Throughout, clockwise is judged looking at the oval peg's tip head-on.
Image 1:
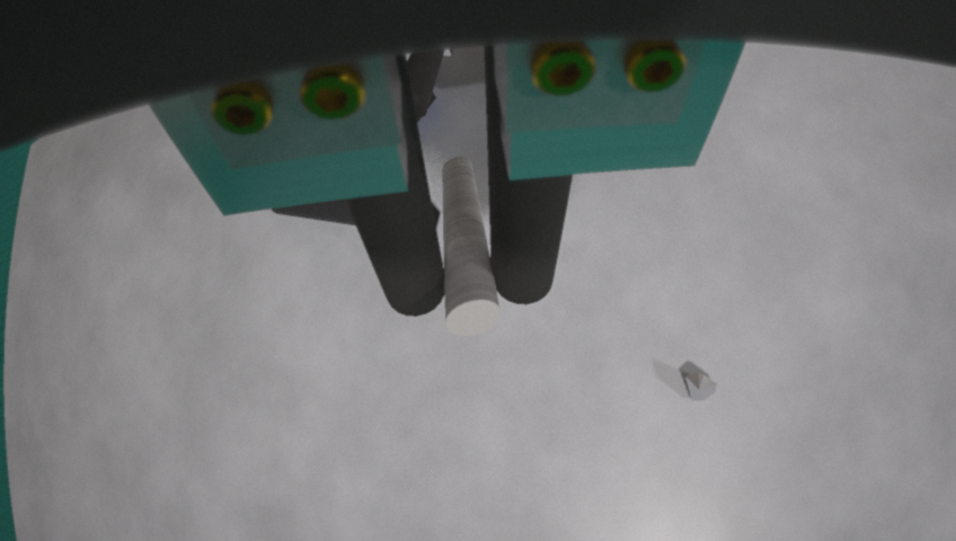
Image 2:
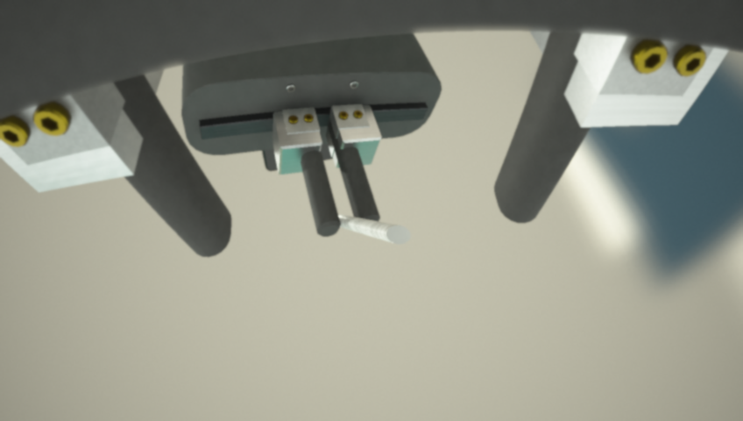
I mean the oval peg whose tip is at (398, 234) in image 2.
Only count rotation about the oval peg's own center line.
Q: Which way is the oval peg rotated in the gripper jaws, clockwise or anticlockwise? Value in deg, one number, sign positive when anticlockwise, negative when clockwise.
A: -17

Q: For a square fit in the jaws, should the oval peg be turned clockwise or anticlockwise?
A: anticlockwise

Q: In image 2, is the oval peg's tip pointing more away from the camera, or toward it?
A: toward
